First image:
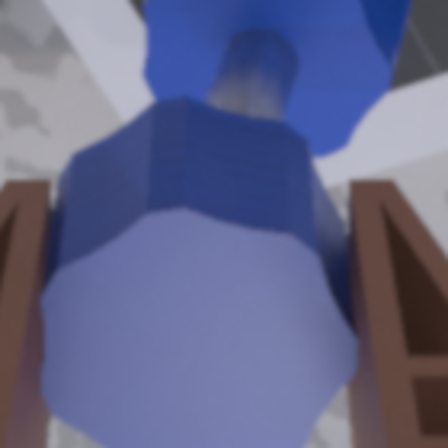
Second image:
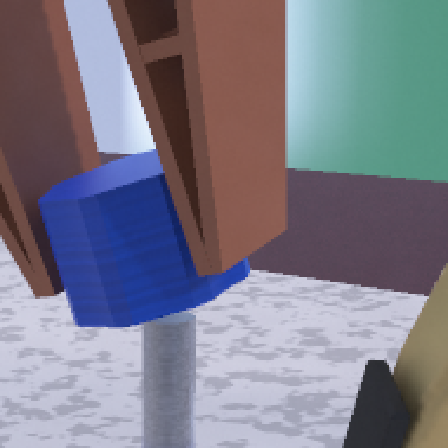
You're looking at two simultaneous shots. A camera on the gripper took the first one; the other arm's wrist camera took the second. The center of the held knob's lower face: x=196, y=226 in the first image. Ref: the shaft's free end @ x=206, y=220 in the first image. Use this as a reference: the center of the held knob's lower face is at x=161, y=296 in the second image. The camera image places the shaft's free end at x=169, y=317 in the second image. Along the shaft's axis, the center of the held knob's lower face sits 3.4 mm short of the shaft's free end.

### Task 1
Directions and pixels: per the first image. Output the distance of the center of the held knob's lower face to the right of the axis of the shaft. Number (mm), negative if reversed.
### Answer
-0.6

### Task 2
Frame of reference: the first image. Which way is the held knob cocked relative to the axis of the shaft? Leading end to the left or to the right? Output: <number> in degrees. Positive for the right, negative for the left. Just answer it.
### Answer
-10

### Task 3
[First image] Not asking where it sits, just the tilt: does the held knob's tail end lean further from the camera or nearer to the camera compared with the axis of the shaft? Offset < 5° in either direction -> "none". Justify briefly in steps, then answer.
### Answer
Leading end at x=196, y=226
10 mm back along its center line: x=195, y=290
If it were straight, that would be at x=169, y=304
The difference has a component of 18.6 px nearer to the camera
At about 9.08 px/mm, that's 18.6 / 9.08 = 2.0 mm
Its tail end leans asin(2.0 / 10) = 12° that way, so its leading end points further from the camera
=> Nearer

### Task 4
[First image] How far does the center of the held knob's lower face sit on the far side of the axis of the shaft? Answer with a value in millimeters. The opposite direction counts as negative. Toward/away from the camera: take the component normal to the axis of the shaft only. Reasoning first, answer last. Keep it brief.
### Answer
The first image: leading end at x=196, y=226, shaft at x=206, y=220
The second image: leading end at x=161, y=296, shaft at x=169, y=317
Let g be the gap along the axis, d the offset away from the first image's camera, and s the offset to the right in the first image
s ≈ -0.6 mm
In the first image it looks 0.7 mm out along the axis: 0.66 g + 0.75 d = 0.7
In the second image it looks 2.8 mm out along the axis: 0.97 g + 0.16 d + 0.18 s = 2.8
Solving: g = 3.3 mm, d = -2.0 mm
=> -2.0
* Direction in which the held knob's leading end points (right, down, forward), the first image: [0.00, -0.37, 0.93]
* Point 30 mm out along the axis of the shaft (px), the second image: x=169, y=100
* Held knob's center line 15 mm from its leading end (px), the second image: x=132, y=194
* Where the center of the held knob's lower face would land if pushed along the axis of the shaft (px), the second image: x=161, y=320
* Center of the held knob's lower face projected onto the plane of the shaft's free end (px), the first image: x=205, y=201
